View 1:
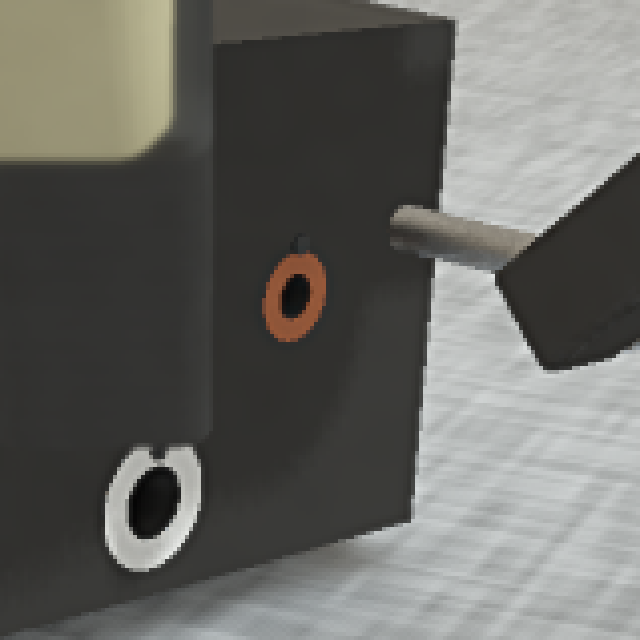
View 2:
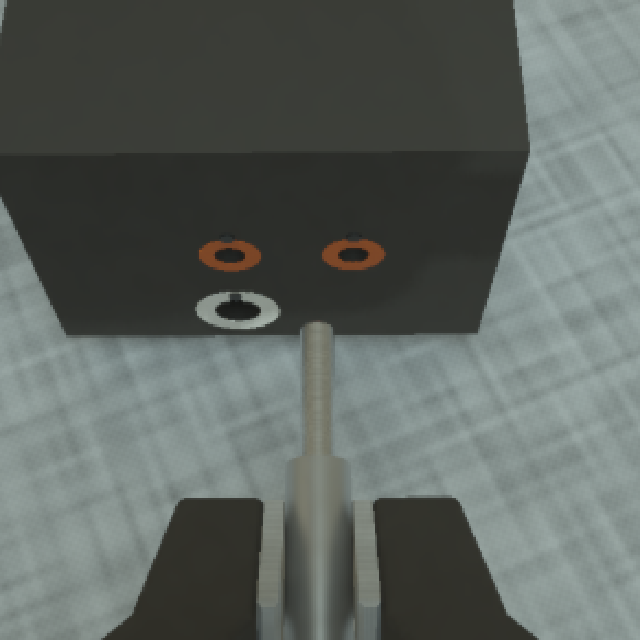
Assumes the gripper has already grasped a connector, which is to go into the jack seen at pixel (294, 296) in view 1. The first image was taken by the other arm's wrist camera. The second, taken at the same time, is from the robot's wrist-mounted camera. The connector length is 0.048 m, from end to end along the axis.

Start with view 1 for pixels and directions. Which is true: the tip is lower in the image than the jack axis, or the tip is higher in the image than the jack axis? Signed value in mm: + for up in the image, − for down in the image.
8.6
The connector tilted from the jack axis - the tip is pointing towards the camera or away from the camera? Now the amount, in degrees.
away, 0.4 degrees
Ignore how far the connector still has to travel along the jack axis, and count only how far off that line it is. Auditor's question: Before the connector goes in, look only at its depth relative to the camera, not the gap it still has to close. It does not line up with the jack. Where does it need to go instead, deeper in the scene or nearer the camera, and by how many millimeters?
Deeper in the scene, 7.9 mm
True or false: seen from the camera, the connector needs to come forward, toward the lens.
False
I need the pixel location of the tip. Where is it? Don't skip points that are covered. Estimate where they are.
(399, 226)
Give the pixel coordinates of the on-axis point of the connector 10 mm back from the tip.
(489, 247)
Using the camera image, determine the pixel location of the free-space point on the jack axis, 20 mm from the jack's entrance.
(462, 346)
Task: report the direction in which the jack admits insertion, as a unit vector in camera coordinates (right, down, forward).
[-0.72, -0.21, 0.66]
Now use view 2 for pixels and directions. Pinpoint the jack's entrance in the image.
(353, 254)
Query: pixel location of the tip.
(317, 325)
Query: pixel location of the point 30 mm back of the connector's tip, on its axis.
(318, 571)
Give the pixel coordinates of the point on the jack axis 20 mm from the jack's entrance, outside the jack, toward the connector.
(356, 390)
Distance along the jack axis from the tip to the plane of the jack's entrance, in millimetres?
15.8 mm
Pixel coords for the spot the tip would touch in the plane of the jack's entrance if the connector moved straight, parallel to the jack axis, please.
(316, 214)
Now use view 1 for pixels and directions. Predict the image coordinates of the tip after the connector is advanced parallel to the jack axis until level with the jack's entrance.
(266, 190)
